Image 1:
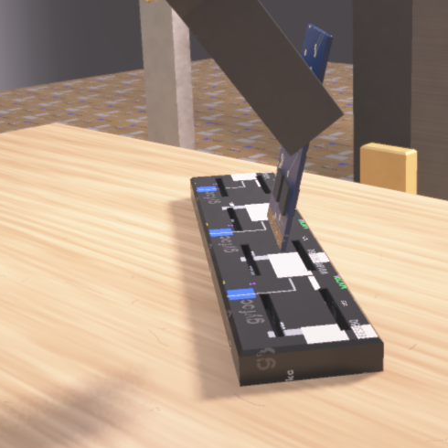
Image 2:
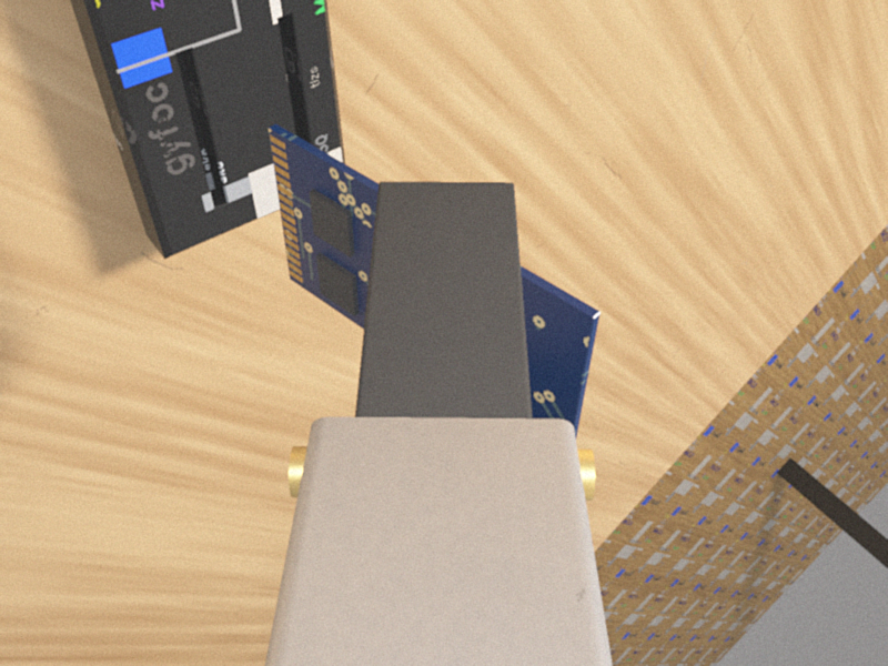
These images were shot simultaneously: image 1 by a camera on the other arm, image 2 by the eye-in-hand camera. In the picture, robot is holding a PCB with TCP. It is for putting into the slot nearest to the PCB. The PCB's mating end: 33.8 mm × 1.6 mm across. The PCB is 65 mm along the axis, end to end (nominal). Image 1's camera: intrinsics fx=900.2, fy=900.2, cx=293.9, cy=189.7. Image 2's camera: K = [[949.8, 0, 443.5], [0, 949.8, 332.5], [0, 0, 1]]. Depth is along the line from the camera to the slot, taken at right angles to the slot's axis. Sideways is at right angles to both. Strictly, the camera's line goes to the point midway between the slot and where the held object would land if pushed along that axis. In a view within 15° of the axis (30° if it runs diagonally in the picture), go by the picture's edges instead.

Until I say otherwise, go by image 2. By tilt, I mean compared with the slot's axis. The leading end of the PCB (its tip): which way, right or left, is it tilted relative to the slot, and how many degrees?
Left, 11°

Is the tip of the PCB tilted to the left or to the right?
The tip is tilted to the left.

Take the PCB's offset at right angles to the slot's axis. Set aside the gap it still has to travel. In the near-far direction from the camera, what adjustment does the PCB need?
Move it nearer the camera.

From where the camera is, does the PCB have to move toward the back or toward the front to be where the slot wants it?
front

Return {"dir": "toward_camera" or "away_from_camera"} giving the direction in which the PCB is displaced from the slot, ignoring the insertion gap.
{"dir": "away_from_camera"}

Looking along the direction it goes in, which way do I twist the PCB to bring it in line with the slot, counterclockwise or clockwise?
Twist it 2° counterclockwise.

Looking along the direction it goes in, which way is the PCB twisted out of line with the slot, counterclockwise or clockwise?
It's twisted 2° clockwise out of line.

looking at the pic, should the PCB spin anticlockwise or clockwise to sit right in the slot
anticlockwise

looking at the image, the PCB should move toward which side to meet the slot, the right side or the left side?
the left side

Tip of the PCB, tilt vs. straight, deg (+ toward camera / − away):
7°

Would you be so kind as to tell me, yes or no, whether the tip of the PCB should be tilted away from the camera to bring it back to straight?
Yes
